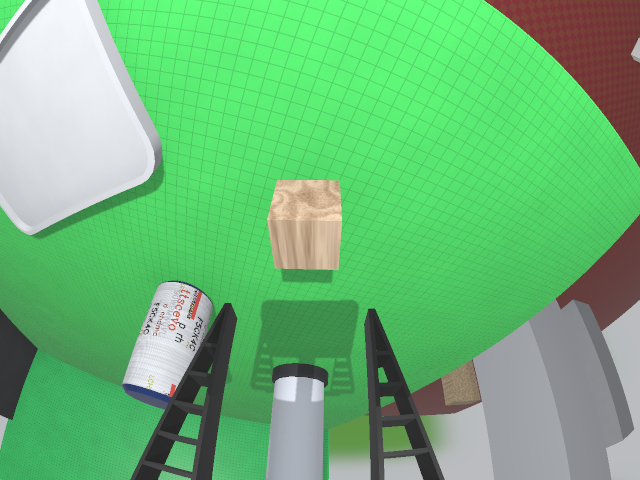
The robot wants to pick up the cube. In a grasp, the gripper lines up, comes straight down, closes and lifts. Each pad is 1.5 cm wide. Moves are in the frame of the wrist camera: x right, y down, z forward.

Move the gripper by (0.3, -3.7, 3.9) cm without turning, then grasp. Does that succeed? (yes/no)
yes

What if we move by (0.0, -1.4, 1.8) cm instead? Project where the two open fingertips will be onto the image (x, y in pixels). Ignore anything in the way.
(242, 278) and (361, 282)

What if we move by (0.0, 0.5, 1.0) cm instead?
(240, 315) and (362, 320)
